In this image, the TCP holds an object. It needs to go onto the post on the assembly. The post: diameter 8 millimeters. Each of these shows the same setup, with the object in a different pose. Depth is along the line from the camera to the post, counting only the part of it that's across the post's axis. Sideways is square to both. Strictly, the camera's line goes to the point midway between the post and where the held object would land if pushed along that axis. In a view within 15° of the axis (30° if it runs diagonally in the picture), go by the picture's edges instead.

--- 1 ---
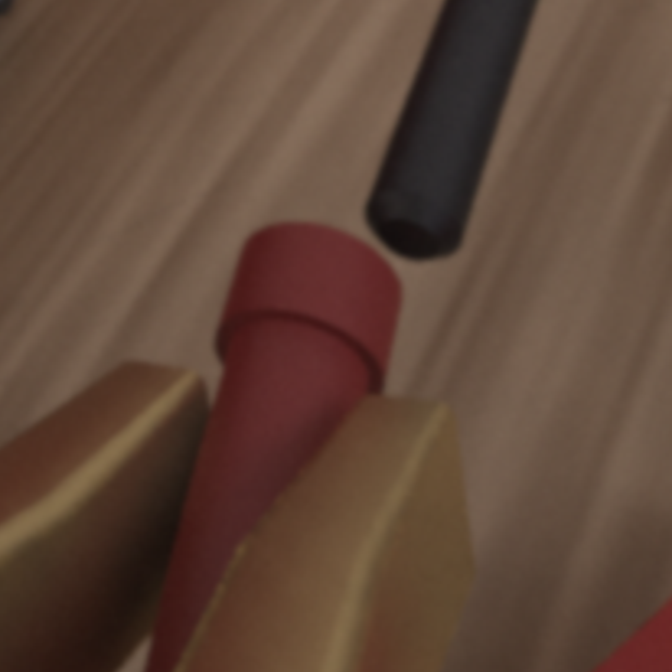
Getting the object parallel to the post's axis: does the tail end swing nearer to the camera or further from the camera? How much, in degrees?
further, 2 degrees

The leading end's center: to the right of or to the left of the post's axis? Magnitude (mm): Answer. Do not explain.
left, 5.3 mm

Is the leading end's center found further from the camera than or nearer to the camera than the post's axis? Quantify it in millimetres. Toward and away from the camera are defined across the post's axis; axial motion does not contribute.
further, 5.7 mm
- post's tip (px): [408, 240]
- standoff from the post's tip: 2.2 mm

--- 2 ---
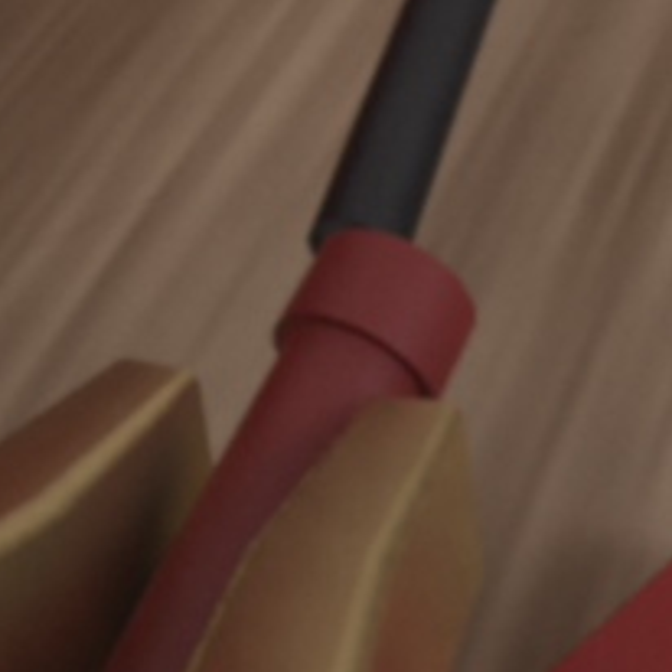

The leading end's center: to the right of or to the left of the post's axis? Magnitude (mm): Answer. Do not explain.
right, 3.9 mm
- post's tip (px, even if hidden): [350, 268]
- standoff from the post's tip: 1.1 mm

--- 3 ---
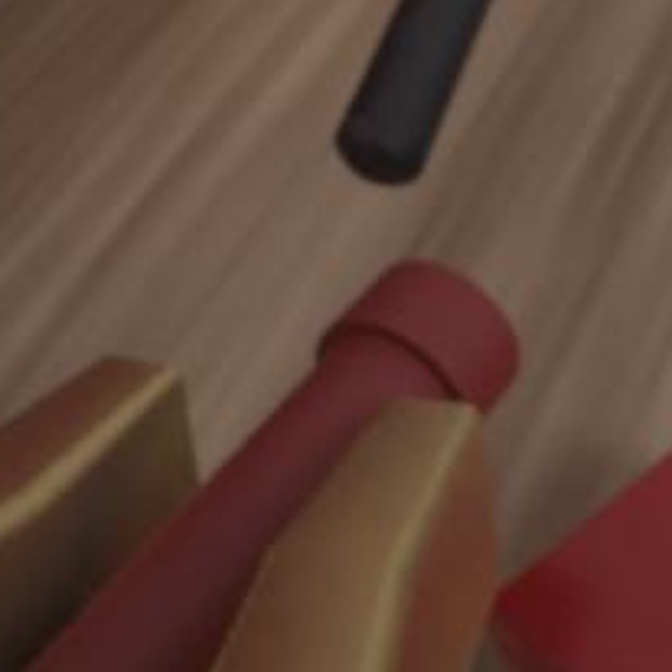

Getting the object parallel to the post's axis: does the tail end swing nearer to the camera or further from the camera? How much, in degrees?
further, 4 degrees

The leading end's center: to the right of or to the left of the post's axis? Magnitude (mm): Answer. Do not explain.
right, 10.1 mm

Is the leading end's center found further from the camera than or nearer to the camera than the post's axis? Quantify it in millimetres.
further, 0.3 mm
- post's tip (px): [374, 163]
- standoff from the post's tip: 13.3 mm

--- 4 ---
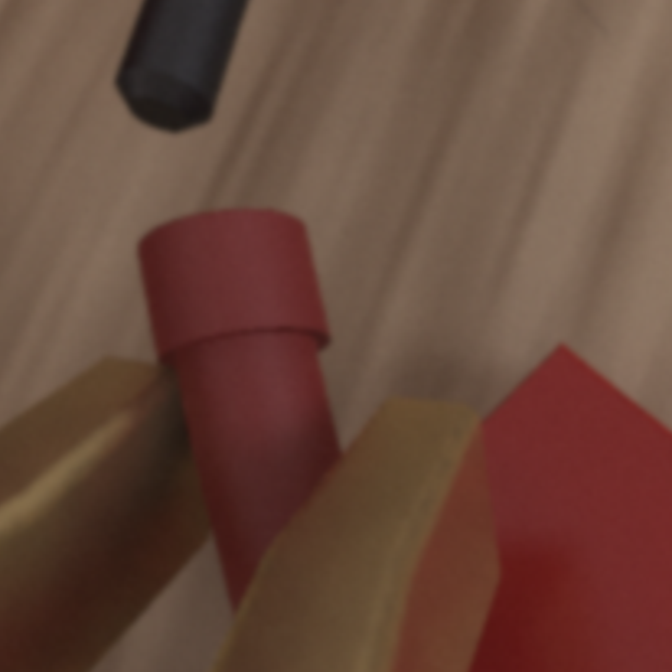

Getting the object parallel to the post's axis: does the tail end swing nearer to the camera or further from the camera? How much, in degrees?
nearer, 3 degrees

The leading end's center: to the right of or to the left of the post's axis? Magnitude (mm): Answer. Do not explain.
right, 7.1 mm

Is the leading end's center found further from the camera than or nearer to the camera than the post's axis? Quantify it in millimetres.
further, 2.0 mm
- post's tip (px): [157, 115]
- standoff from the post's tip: 6.8 mm

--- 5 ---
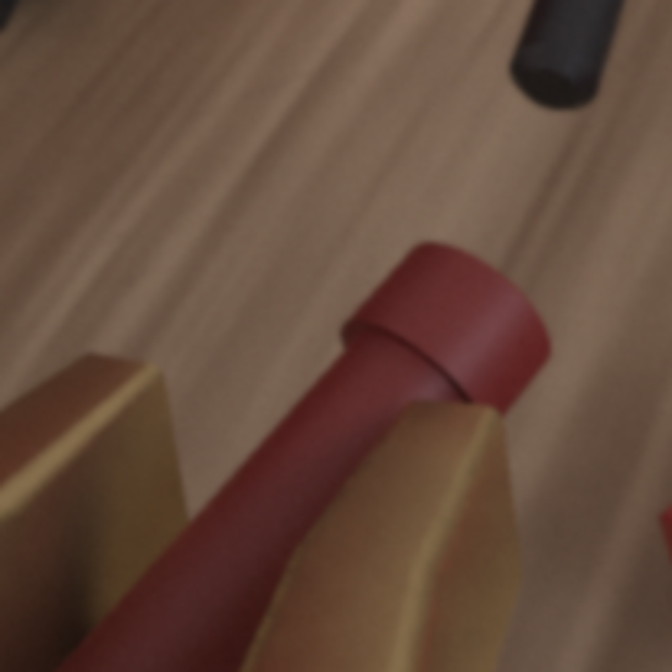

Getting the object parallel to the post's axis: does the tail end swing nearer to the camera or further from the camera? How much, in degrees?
nearer, 9 degrees

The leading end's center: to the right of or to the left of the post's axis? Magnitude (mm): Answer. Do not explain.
0.0 mm

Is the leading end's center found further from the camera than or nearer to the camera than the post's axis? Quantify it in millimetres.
0.0 mm
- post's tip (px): [550, 89]
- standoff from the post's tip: 24.0 mm

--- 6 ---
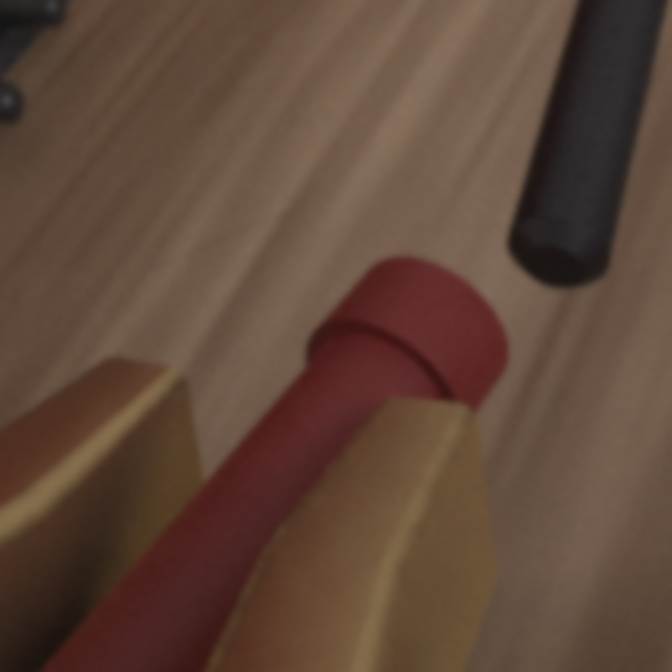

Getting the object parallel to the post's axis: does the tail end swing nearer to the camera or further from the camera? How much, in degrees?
further, 7 degrees

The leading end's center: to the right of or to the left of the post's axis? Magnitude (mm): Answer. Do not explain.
left, 7.6 mm

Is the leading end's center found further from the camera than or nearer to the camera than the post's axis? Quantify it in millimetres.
further, 8.8 mm
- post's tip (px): [554, 267]
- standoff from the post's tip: 1.9 mm
